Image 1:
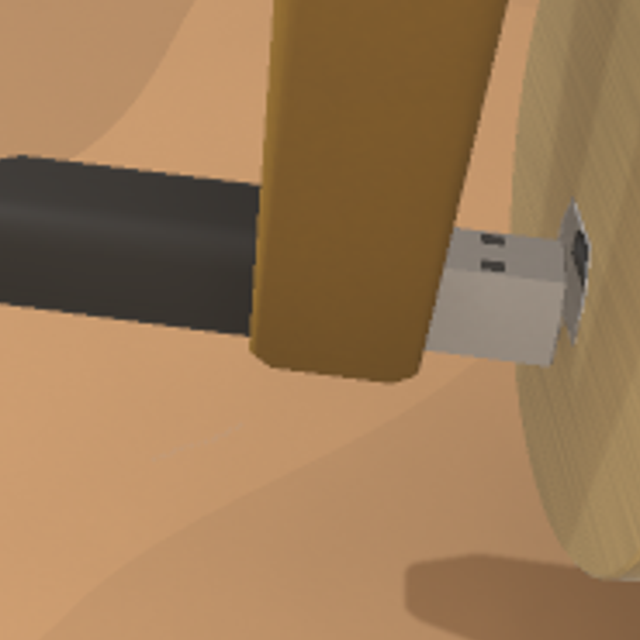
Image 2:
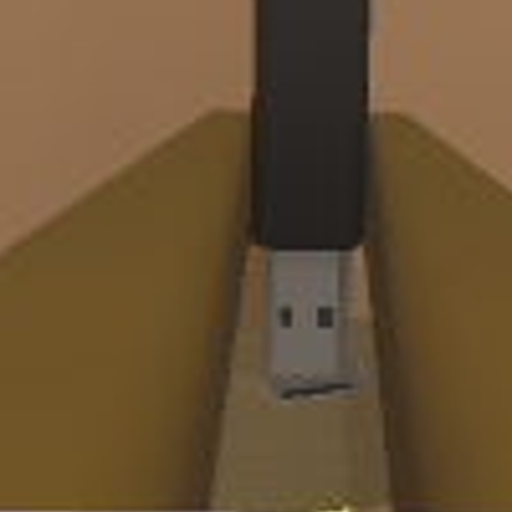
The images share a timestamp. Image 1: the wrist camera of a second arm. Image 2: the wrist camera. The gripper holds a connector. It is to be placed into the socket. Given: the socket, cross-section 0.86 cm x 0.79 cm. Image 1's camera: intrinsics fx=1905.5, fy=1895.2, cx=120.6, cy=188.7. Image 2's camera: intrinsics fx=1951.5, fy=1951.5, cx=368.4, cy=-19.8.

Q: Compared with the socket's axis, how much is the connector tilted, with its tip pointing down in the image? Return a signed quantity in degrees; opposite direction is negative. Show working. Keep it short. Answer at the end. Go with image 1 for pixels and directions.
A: Tip at (558, 299)
30 mm back along its center line: (178, 250)
If it were straight, that would be at (175, 286)
The difference has a component of 35.8 px up in the image
At about 12.66 px/mm, that's 35.8 / 12.66 = 2.8 mm
Its back end leans asin(2.8 / 30) = 5° that way, so its tip points down in the image
Answer: 5

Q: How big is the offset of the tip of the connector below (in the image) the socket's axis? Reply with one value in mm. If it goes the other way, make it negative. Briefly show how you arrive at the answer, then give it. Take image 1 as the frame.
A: Tip at (558, 299), socket at (571, 266)
Gap along the axis ≈ 0.7 mm
Pushed straight in, it lands at (568, 299)
Its miss has a component of 33.7 px down in the image
Scale that way ≈ 12.77 px/mm
Offset = 33.7 / 12.77 = 2.6 mm
Answer: 2.6

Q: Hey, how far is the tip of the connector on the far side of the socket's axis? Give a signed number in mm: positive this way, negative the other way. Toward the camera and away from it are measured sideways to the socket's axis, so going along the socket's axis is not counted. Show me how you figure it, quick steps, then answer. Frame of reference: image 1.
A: Image 1: tip at (558, 299), socket at (571, 266)
Image 2: tip at (303, 366), socket at (314, 381)
Let g be the gap along the axis, d the offset away from image 1's camera, and s the offset downward in image 1
s ≈ 2.6 mm
In image 1 it looks 0.9 mm out along the axis: 0.97 g + 0.26 d = 0.9
In image 2 it looks -0.8 mm across the axis (right is positive): 0.82 d - 0.57 s = -0.8
Solving: g = 0.7 mm, d = 0.8 mm
Answer: 0.8

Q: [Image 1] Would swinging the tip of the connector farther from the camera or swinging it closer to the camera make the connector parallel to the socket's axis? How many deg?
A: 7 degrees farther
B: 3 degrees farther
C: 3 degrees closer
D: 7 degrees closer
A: A

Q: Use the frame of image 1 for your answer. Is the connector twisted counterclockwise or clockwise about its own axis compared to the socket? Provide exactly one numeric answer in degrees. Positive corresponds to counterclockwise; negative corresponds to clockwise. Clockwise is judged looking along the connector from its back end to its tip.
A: 0

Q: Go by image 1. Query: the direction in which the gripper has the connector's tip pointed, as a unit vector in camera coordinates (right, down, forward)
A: [0.99, 0.12, -0.09]

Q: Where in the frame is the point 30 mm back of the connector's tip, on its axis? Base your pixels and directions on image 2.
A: (311, 41)

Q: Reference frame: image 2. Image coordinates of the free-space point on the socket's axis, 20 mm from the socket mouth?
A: (285, 165)

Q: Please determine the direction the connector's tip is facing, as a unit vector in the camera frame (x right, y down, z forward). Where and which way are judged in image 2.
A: [-0.03, 0.99, 0.10]

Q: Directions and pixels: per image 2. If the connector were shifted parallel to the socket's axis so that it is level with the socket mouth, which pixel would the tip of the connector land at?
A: (304, 374)

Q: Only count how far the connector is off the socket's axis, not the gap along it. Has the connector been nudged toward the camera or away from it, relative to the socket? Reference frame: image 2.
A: Away from it

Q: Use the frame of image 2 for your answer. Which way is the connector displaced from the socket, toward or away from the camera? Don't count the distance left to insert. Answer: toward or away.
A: away
